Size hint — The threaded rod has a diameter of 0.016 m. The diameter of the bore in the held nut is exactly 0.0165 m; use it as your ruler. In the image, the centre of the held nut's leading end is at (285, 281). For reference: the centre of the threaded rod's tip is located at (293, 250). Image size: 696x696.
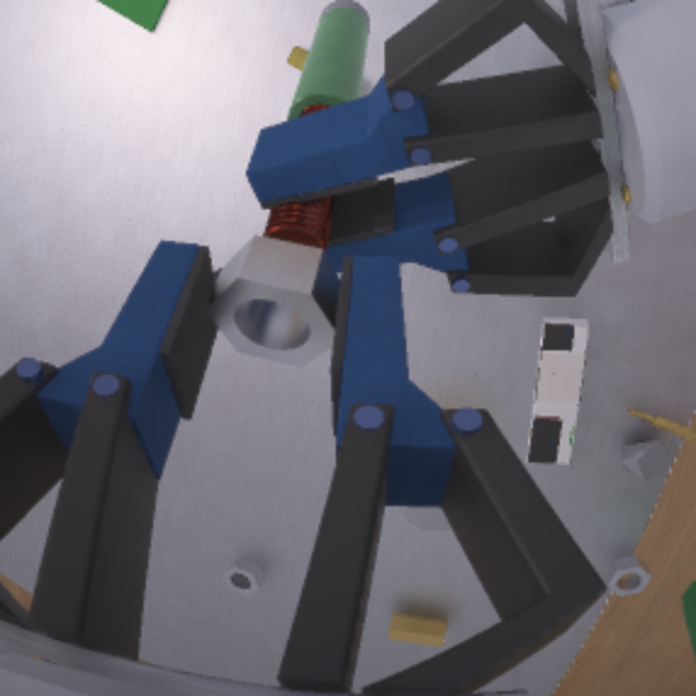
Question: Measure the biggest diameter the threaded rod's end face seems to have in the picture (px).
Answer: 61
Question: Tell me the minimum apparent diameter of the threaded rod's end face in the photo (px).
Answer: 44
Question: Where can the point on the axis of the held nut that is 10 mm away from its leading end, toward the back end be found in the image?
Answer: (275, 313)
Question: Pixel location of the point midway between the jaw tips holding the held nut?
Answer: (279, 289)
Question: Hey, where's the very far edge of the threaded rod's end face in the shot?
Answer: (288, 271)
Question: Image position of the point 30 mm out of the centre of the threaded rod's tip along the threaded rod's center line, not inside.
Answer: (272, 344)
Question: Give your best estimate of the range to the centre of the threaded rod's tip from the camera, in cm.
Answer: 15.5 cm
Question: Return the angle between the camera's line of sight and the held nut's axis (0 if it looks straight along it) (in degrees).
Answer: 48
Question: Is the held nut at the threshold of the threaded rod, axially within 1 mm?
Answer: No
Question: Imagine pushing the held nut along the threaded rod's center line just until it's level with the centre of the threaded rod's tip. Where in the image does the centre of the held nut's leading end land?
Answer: (292, 250)
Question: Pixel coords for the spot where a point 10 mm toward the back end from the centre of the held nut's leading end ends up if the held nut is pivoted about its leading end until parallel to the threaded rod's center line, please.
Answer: (278, 312)
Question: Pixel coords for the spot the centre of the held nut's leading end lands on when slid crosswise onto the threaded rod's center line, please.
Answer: (286, 281)
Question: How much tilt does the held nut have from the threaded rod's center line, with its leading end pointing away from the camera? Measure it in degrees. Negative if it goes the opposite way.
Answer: -3
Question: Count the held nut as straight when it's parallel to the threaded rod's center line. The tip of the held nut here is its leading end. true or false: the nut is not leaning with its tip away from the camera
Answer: true
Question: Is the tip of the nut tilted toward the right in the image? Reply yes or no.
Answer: yes
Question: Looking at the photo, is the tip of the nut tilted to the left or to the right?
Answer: To the right.
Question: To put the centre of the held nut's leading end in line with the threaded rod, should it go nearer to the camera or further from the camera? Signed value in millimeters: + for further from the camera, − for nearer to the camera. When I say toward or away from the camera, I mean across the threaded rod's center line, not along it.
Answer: +0.1
